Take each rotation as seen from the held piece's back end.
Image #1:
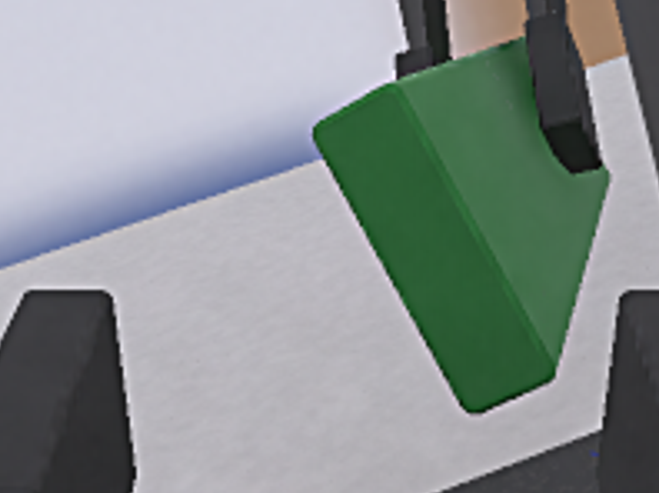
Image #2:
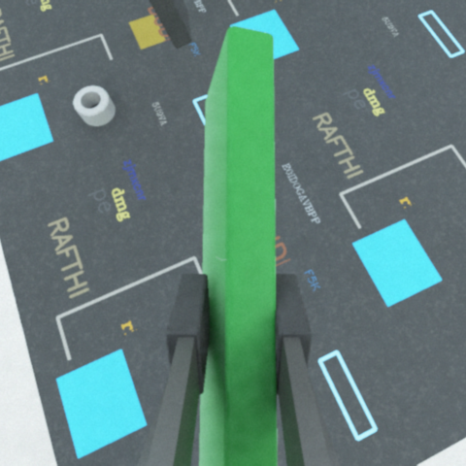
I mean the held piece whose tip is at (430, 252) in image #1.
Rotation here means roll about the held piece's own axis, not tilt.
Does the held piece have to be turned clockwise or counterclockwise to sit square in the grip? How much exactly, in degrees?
counterclockwise, 15.1°
